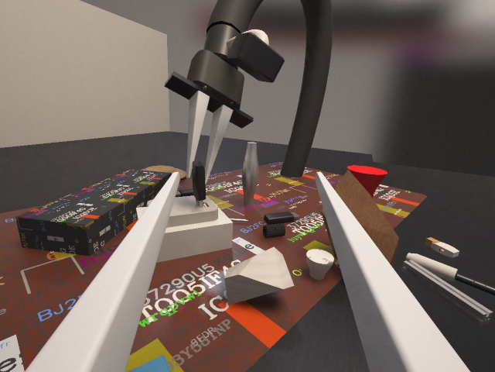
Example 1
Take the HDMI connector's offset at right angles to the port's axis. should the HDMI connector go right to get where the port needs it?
yes
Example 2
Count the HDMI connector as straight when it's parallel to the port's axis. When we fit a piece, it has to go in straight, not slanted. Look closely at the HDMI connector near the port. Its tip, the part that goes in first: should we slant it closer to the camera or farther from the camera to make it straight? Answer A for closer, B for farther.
A
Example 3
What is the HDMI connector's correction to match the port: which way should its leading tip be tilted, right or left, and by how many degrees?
Left, 3 degrees
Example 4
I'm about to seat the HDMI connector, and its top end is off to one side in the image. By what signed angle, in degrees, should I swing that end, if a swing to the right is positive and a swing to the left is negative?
3°
